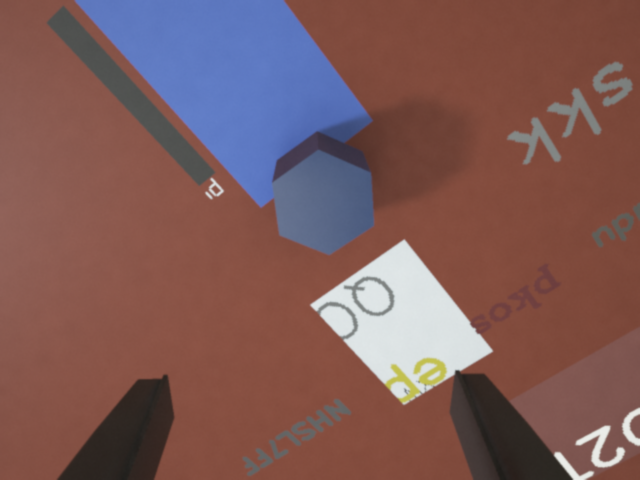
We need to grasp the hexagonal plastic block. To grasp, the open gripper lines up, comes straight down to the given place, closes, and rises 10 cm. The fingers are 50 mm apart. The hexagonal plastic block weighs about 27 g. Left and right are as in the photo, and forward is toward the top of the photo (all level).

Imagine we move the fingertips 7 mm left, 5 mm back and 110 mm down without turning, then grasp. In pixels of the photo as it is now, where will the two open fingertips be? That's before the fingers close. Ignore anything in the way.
[226, 206] and [358, 205]

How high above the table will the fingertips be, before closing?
16 mm

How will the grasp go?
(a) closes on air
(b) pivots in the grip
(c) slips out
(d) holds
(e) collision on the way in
e

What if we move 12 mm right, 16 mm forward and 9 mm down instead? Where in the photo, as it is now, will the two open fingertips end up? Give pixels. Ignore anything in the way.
[241, 291] and [515, 287]

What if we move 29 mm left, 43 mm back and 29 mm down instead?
[105, 449] and [296, 445]

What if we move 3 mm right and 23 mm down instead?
[212, 322] and [440, 319]

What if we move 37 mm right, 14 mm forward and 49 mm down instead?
[356, 217] and [550, 215]
